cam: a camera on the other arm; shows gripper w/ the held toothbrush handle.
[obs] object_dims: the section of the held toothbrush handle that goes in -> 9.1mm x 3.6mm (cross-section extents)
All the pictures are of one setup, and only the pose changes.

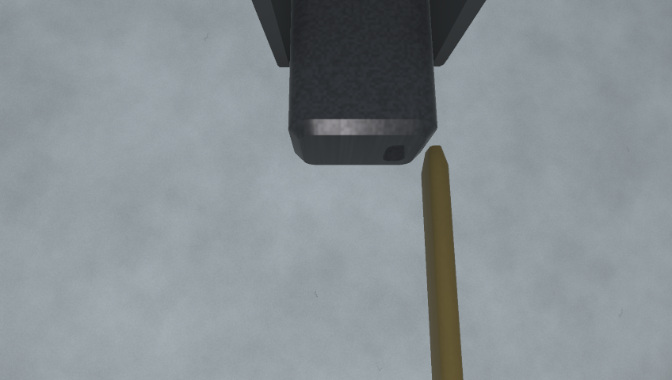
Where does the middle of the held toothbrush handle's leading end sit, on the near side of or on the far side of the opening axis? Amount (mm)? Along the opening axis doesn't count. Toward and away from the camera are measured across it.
1 mm to the near side
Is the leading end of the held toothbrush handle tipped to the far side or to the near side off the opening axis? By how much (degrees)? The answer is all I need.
0.0 degrees
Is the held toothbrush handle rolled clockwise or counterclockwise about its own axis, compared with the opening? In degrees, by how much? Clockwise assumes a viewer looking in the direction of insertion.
0.2 degrees clockwise
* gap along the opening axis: 0 mm

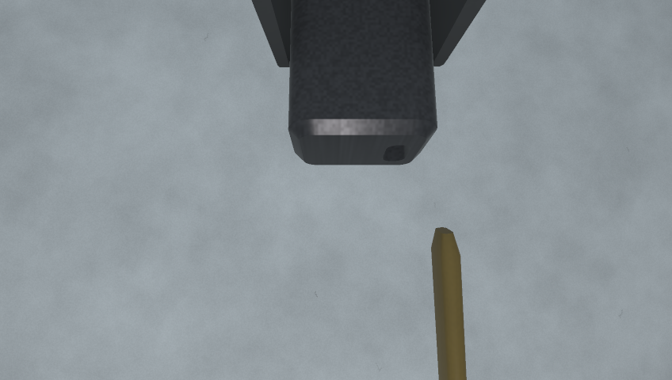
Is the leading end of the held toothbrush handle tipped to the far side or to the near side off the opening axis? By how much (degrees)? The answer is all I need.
19.9 degrees to the near side
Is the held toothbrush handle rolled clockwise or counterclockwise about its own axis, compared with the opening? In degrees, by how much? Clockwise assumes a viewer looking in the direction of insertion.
1.2 degrees clockwise
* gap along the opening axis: 15 mm

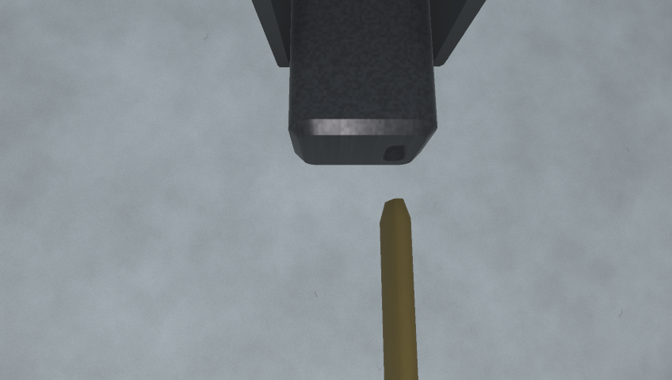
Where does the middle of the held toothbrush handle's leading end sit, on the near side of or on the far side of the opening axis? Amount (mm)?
2 mm to the far side
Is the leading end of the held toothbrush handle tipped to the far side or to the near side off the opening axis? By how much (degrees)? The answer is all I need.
0.0 degrees
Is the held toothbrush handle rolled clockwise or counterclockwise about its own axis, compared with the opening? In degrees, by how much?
17.8 degrees clockwise
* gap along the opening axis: 9 mm

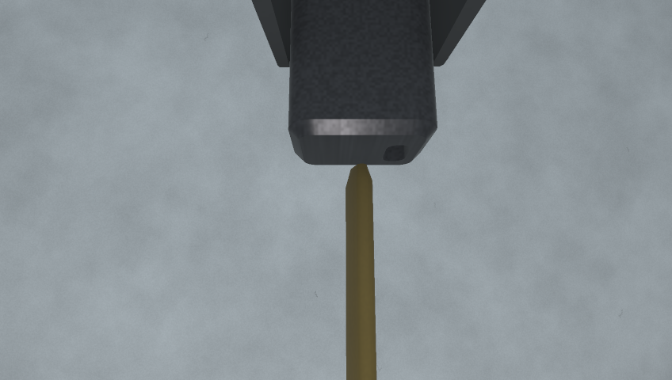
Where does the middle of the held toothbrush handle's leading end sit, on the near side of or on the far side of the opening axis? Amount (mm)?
8 mm to the far side
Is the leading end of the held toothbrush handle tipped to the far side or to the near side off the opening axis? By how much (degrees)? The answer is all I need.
2.2 degrees to the far side
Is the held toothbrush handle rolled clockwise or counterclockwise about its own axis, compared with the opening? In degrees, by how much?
20.1 degrees clockwise
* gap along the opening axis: 0 mm

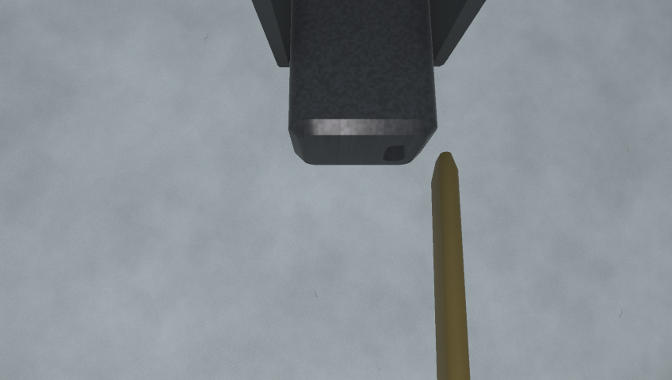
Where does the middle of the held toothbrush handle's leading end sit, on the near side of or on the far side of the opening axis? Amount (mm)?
2 mm to the far side
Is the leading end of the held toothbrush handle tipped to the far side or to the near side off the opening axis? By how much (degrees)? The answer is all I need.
9.8 degrees to the far side
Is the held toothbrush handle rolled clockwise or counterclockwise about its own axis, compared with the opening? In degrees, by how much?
0.0 degrees
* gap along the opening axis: 1 mm

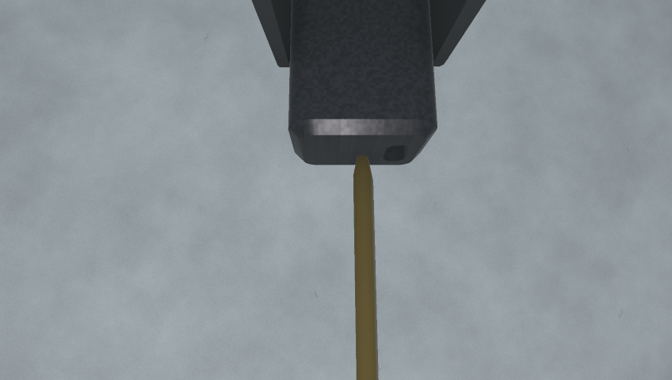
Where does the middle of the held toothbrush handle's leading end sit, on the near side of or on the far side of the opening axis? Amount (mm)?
3 mm to the far side
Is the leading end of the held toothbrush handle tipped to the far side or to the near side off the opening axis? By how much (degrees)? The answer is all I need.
0.1 degrees to the near side
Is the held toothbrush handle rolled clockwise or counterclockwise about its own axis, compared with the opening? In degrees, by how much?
9.9 degrees counterclockwise
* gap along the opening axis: 0 mm
